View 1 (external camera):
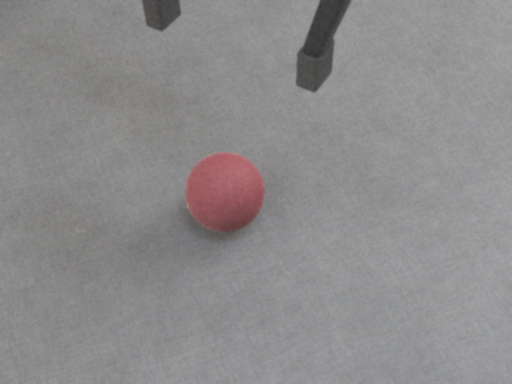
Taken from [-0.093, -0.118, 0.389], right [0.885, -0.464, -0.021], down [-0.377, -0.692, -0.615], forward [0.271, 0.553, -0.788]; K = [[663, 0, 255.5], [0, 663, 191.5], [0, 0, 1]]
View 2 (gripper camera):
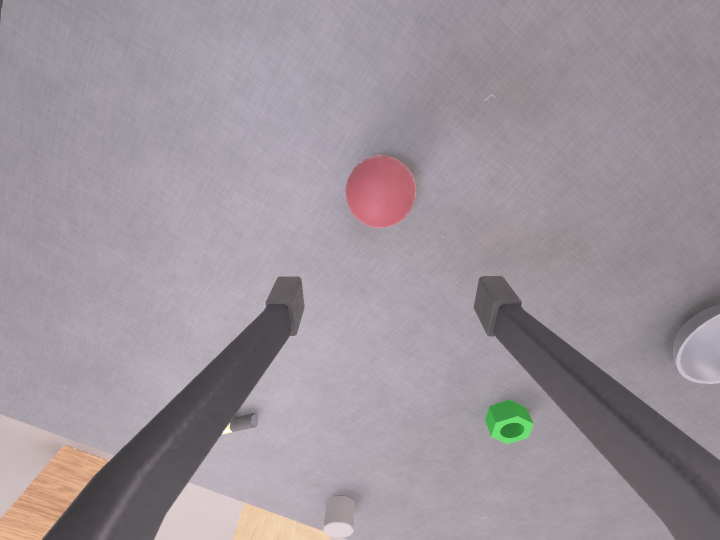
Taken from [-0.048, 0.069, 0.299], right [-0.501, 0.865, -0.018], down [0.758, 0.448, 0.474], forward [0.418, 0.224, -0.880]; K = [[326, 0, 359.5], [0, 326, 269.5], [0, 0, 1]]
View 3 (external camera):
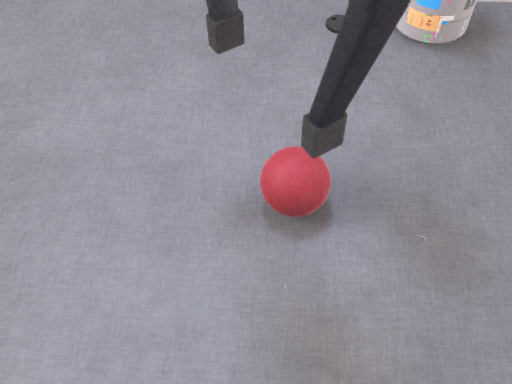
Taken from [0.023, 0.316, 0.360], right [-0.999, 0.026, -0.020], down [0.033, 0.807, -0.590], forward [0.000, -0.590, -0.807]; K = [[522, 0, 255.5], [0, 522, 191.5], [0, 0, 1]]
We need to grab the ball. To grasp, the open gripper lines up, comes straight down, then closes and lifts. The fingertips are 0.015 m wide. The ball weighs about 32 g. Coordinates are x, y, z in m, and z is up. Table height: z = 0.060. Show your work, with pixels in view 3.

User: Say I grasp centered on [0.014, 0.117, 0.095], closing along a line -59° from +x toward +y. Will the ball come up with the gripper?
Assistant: Open fingertips: [238, 147] and [305, 228]
Their height above the table: 0.035 m
Way in: clear.
The fingers overlap it by 0.008 m from their tips.
They meet a corner or a slope.
That's too steep for friction to hold.
Answer: No.
